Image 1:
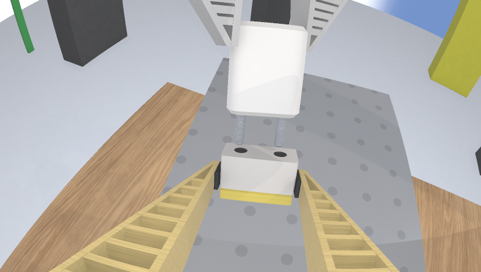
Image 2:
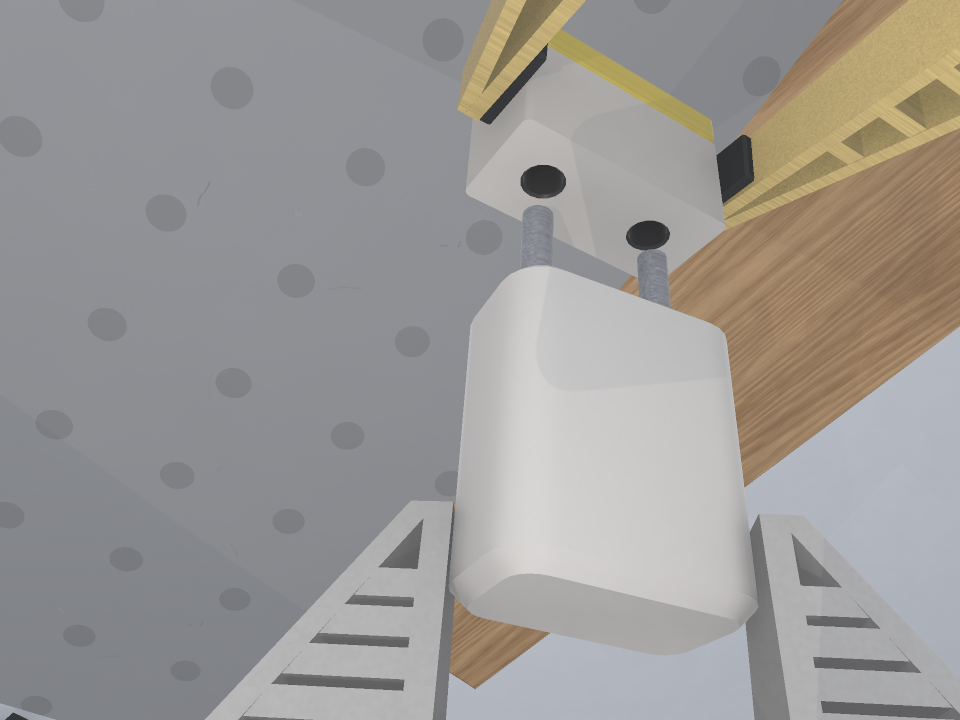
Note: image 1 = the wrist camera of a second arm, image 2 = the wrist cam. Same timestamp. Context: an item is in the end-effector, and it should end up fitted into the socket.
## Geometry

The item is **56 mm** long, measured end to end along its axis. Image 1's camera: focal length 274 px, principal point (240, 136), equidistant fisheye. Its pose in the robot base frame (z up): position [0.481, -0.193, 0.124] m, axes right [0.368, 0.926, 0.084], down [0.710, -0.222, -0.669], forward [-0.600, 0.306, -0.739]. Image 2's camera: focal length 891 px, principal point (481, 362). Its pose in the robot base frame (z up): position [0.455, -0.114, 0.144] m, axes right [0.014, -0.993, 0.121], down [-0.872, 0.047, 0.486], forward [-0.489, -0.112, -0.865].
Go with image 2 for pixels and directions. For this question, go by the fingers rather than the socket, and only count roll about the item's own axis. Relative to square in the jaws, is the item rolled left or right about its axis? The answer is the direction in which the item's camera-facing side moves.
Right
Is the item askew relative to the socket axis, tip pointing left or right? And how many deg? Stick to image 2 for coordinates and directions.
0 degrees
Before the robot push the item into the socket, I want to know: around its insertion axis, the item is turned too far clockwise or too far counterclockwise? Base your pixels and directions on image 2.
Too far counterclockwise
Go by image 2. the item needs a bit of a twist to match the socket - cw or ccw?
cw
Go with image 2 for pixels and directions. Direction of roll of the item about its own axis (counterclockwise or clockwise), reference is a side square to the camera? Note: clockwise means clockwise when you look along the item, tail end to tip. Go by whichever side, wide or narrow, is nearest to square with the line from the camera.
Clockwise
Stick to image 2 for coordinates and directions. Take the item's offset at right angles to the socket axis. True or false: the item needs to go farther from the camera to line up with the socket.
False
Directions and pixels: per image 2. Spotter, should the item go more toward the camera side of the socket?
Yes
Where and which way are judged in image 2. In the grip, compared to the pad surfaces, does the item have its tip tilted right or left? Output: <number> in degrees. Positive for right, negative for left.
0
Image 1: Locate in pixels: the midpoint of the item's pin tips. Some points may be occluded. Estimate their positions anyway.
(258, 144)
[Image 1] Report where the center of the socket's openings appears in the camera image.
(260, 152)
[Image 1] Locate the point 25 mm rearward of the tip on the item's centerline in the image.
(263, 93)
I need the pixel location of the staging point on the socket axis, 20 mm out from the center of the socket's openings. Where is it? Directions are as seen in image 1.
(264, 111)
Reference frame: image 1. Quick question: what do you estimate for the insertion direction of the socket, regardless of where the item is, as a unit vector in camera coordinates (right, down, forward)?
[-0.07, 0.94, 0.34]
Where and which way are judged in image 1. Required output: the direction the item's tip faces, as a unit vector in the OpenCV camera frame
[-0.07, 0.94, 0.34]
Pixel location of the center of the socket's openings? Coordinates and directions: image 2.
(597, 209)
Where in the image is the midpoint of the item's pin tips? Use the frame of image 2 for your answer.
(596, 235)
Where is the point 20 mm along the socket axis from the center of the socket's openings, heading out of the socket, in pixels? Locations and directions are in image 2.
(599, 318)
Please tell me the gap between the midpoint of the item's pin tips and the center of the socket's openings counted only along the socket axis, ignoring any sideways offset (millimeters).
3.2
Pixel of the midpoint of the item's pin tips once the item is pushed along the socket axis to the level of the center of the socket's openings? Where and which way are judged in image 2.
(595, 219)
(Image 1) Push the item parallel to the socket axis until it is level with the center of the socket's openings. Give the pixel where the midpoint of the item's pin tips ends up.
(258, 150)
